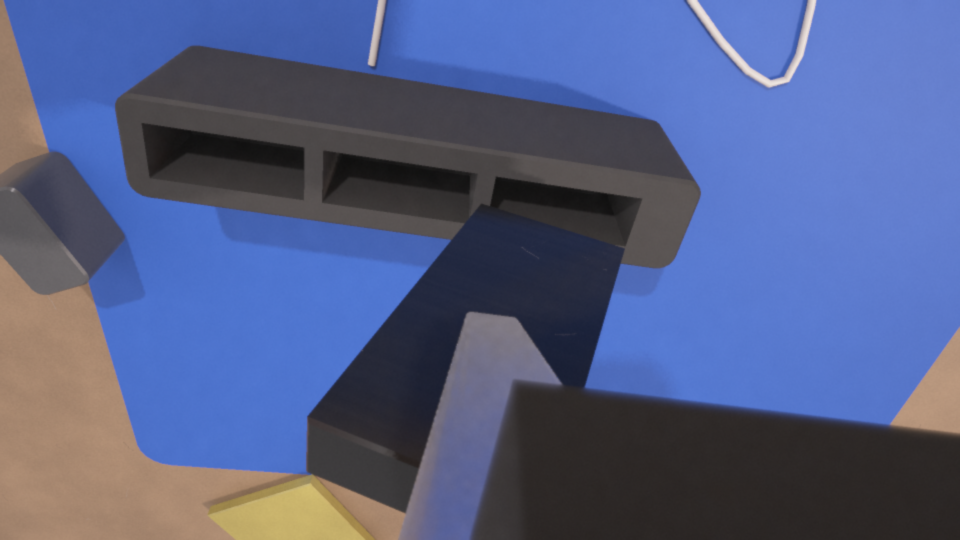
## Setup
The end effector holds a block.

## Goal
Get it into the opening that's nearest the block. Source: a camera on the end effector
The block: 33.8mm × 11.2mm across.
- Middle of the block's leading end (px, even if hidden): (546, 245)
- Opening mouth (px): (563, 212)
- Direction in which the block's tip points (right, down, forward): [0.32, -0.48, 0.82]
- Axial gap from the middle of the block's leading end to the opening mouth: 16 mm
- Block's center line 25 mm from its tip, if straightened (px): (557, 313)
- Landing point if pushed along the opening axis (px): (541, 211)
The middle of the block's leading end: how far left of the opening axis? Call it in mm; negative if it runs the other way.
+5
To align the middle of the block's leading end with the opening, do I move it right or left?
Right
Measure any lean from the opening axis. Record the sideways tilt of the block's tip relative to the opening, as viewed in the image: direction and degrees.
Right, 17°
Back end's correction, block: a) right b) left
a
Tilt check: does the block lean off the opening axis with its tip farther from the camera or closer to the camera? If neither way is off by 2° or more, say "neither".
Farther
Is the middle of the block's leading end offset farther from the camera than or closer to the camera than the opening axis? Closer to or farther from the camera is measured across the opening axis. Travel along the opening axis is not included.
Closer
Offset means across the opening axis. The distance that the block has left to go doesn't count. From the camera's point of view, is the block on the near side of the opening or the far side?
The near side.
